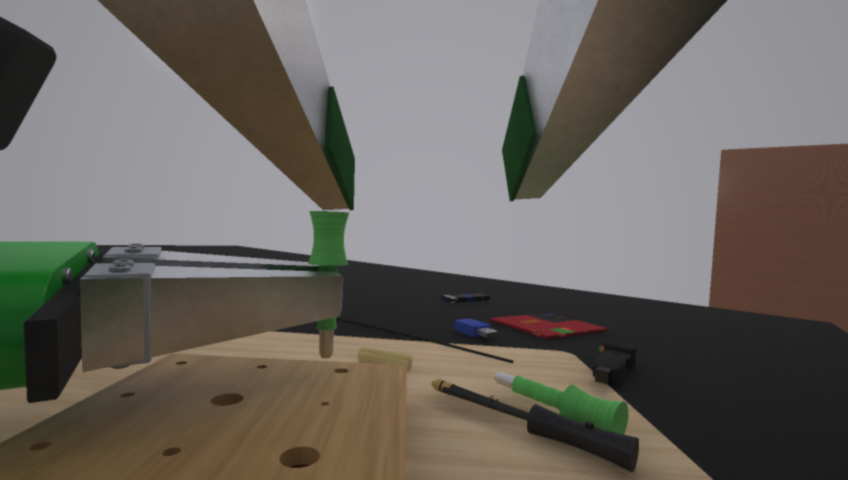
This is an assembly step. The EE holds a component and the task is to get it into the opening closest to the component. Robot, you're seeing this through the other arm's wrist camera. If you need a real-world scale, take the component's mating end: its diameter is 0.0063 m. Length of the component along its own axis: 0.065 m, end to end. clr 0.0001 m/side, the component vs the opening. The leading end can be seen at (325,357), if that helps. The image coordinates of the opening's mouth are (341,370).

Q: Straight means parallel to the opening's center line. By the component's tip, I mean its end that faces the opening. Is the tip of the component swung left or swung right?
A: It's swung right.

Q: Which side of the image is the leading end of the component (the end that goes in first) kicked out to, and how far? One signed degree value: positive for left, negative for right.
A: -2°

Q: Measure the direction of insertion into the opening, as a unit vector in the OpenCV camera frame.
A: [-0.06, 1.00, 0.03]

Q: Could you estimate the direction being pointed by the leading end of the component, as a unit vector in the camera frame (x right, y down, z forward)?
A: [-0.03, 1.00, 0.02]

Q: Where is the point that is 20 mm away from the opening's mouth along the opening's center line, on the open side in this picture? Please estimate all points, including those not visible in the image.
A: (343,327)

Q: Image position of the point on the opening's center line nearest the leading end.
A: (342,355)

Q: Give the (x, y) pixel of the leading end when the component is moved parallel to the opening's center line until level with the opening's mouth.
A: (325,372)

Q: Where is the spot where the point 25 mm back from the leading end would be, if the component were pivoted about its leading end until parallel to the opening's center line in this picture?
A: (328,301)
